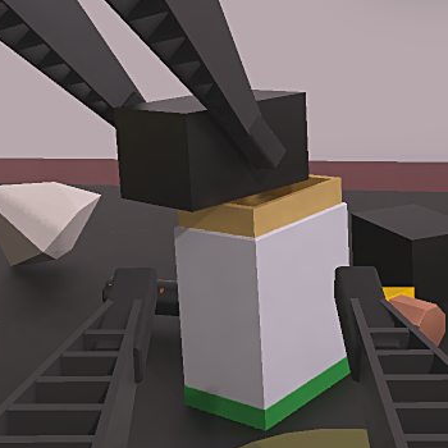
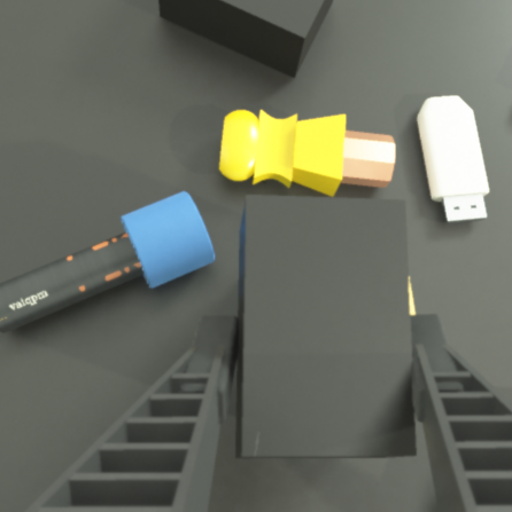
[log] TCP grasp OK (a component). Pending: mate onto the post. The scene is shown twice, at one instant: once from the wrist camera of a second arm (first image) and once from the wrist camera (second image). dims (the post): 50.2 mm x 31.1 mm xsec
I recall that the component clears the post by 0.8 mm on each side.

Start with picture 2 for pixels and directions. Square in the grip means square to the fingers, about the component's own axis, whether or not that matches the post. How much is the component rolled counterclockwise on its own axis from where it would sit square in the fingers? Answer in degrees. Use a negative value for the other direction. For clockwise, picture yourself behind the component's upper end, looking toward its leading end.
0

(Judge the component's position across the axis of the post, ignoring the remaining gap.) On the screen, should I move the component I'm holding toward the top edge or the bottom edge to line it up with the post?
top

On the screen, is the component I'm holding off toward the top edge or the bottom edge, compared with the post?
bottom

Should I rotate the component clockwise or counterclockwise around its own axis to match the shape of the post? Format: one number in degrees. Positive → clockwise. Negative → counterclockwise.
-7

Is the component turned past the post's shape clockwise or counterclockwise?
clockwise
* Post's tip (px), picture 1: (261, 188)
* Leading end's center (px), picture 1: (217, 188)
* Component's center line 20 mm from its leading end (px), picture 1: (213, 130)
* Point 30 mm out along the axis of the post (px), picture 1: (257, 99)
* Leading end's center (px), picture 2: (309, 341)
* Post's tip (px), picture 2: (351, 299)
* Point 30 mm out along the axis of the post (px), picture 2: (375, 272)
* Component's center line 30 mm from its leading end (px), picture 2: (328, 320)
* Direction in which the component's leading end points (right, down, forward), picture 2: [-0.12, 0.30, 0.95]
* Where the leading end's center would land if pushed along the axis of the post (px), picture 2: (309, 342)
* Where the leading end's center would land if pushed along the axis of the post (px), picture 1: (217, 190)
